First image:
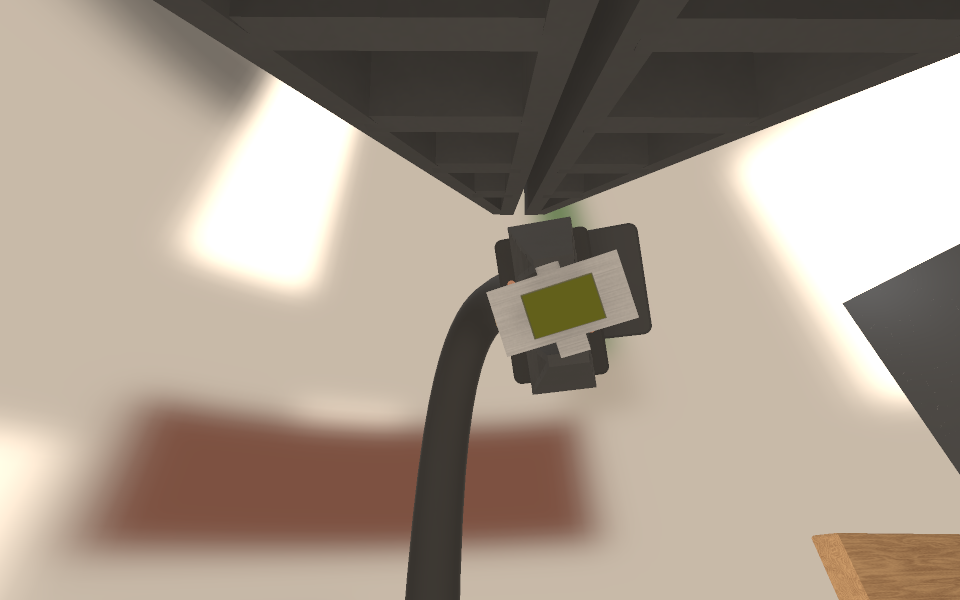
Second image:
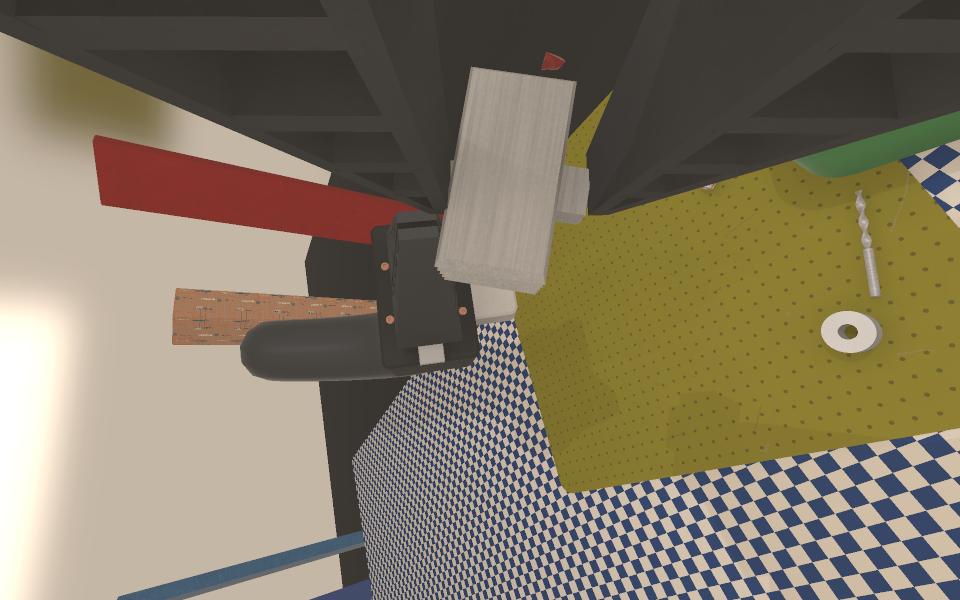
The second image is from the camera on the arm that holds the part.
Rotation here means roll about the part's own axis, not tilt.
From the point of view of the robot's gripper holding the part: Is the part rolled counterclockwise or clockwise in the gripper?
clockwise
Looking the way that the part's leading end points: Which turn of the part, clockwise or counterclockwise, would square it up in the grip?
counterclockwise
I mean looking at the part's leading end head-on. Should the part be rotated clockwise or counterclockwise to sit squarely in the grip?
clockwise
